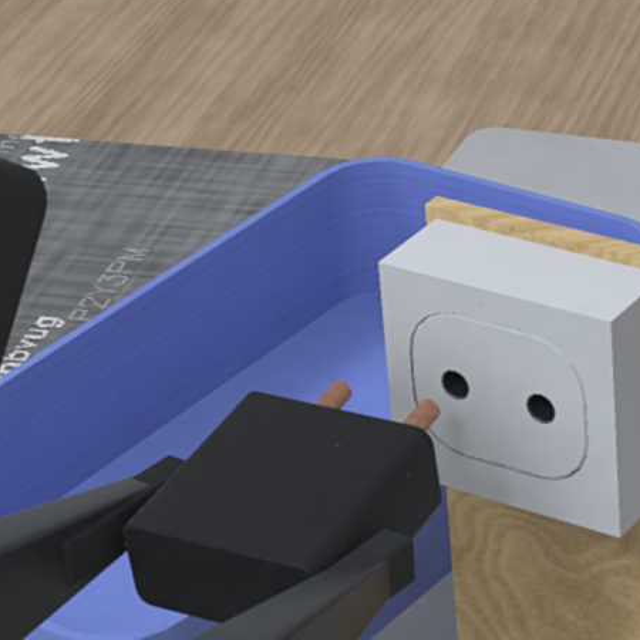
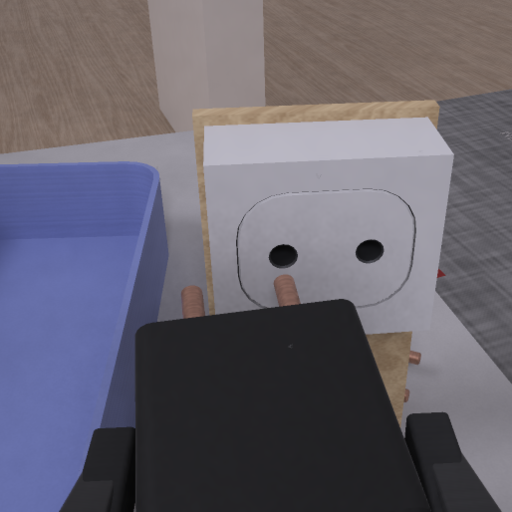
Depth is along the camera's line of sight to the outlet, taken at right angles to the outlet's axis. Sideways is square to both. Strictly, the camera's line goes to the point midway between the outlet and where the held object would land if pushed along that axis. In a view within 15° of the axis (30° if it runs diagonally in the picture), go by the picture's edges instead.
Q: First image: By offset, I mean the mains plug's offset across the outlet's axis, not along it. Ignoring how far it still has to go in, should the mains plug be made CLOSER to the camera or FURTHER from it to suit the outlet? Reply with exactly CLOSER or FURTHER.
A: CLOSER
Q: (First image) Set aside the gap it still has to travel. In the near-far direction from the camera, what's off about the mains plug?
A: It's too far from the camera.
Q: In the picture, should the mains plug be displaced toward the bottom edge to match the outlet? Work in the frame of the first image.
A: Yes
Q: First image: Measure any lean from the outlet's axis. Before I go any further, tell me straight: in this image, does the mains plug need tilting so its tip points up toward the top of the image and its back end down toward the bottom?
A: No
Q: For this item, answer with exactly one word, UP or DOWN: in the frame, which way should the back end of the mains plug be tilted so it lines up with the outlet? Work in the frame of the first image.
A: UP
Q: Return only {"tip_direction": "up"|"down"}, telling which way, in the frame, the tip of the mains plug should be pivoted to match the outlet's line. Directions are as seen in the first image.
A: {"tip_direction": "down"}
